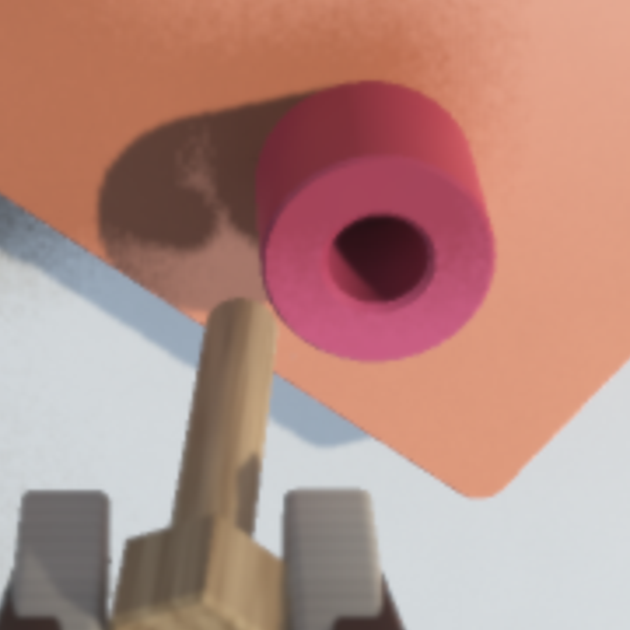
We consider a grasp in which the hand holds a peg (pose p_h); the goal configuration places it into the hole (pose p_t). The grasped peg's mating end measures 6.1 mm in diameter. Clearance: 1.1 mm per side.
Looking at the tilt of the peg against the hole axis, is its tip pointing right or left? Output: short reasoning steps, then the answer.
Tip at [241, 326]
30 mm back along its center line: [211, 530]
If it were straight, that would be at [251, 535]
The difference has a component of 38.4 px left
At about 14.02 px/mm, that's 38.4 / 14.02 = 2.7 mm
Its back end leans asin(2.7 / 30) = 5° that way, so its tip points right
=> right
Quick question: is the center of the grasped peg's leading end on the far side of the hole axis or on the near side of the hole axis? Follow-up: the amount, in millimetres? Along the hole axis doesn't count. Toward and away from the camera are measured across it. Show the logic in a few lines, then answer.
Tip at [241, 326], hole at [378, 263]
Gap along the axis ≈ 0.4 mm
Pushed straight in, it lands at [241, 324]
Its miss has a component of 47.5 px to the far side
Scale that way ≈ 10.57 px/mm
Offset = 47.5 / 10.57 = 4.5 mm
=> far side, 4.5 mm
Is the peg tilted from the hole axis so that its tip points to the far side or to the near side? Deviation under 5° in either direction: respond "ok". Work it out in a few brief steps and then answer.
Tip at [241, 326]
30 mm back along its center line: [211, 530]
If it were straight, that would be at [251, 535]
The difference has a component of 7.8 px to the near side
At about 11.64 px/mm, that's 7.8 / 11.64 = 0.7 mm
Its back end leans asin(0.7 / 30) = 1° that way, so its tip points to the far side
=> ok
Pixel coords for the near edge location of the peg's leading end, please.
[239, 301]
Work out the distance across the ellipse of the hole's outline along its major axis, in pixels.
101 px
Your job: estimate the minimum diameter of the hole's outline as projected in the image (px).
88 px
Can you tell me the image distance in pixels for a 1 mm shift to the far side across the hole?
10.7
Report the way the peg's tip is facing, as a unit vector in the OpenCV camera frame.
[0.12, -0.43, 0.89]
